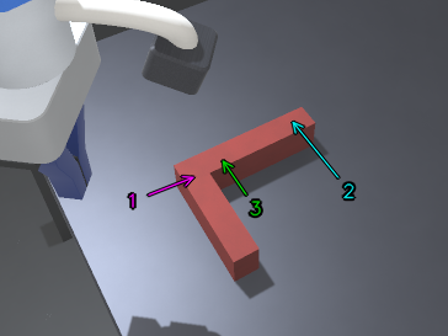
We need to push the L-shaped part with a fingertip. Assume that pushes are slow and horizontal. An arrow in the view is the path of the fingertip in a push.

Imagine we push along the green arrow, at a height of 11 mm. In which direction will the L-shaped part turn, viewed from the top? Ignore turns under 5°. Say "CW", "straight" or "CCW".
straight
